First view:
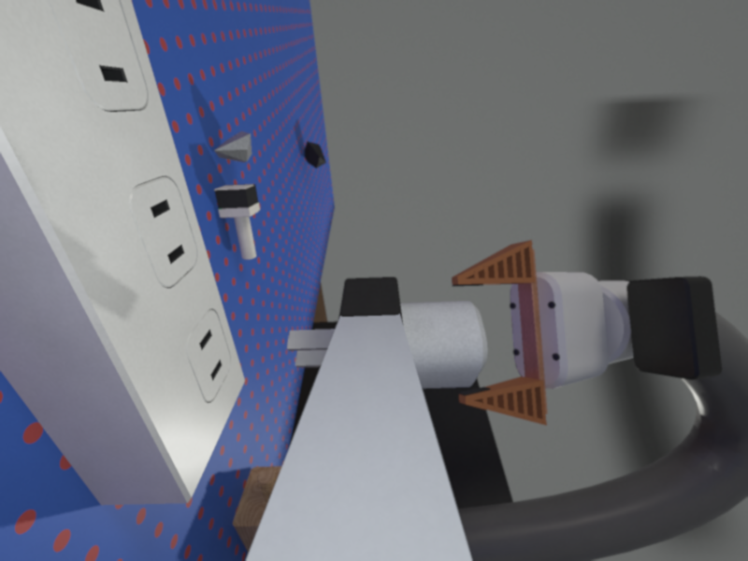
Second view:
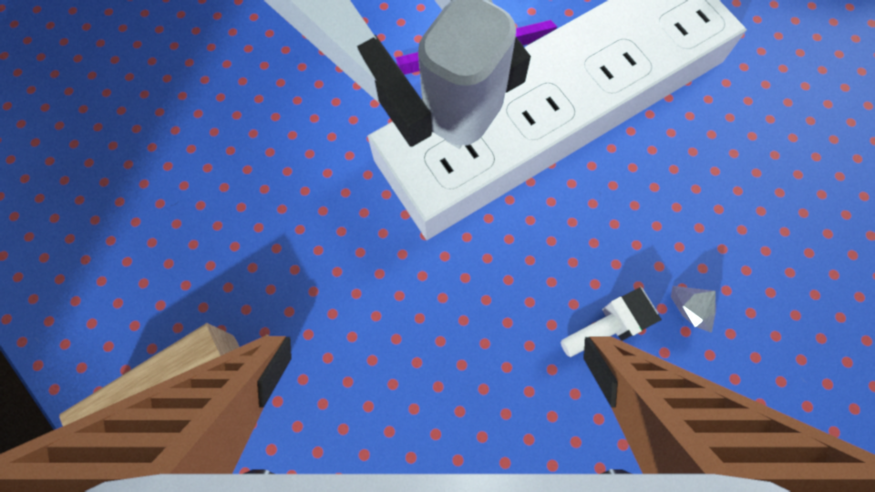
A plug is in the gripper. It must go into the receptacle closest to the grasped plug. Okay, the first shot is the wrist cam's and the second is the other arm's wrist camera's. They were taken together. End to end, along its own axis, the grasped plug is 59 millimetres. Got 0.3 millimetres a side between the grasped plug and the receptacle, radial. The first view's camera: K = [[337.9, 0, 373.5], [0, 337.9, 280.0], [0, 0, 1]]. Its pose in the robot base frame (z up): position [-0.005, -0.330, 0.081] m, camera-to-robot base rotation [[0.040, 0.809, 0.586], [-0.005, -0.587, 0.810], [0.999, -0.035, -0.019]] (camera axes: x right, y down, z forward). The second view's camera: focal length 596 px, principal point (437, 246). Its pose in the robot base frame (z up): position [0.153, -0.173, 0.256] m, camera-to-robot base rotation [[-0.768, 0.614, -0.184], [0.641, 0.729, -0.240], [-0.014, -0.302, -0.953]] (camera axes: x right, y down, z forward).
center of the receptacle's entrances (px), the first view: (211, 355)
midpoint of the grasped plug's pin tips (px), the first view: (292, 349)
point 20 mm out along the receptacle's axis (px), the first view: (272, 353)
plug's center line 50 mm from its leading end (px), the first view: (445, 345)
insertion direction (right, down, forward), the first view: [-1.00, 0.04, 0.02]
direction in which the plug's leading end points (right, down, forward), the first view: [-1.00, 0.03, -0.01]
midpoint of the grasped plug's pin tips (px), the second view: (462, 131)
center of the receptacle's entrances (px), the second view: (459, 158)
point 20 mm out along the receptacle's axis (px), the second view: (460, 135)
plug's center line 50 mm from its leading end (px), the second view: (466, 54)
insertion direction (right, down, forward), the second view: [0.01, 0.30, 0.95]
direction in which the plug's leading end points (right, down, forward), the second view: [0.02, 0.28, 0.96]
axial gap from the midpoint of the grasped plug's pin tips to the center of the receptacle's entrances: 26.0 mm
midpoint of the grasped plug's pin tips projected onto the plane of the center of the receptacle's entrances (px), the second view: (461, 161)
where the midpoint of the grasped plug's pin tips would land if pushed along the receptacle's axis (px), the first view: (213, 352)
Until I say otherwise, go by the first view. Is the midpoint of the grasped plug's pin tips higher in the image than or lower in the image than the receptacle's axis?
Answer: higher
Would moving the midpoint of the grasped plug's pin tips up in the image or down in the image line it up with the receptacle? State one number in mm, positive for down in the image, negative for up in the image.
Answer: +0.9
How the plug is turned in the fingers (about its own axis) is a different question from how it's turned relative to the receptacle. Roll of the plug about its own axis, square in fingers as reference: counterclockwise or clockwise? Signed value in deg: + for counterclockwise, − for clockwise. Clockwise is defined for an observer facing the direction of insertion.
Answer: +25
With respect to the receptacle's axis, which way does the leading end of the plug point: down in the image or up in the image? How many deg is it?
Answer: 0°
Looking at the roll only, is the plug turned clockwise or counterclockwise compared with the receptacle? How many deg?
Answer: counterclockwise, 25°
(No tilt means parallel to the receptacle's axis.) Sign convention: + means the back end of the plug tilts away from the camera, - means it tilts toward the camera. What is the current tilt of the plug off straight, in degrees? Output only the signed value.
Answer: +2
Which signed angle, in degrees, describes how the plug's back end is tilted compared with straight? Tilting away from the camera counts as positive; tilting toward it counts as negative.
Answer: +2°
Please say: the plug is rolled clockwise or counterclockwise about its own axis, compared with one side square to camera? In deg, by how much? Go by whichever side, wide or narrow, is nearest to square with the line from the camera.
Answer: clockwise, 26°
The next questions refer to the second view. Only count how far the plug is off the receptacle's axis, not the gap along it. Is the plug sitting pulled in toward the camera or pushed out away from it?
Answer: Pulled in toward the camera, 1.4 mm.
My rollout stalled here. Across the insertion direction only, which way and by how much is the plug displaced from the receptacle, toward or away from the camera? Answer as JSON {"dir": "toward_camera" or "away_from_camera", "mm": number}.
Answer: {"dir": "toward_camera", "mm": 1.4}
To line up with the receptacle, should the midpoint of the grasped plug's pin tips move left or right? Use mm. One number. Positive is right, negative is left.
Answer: -0.8
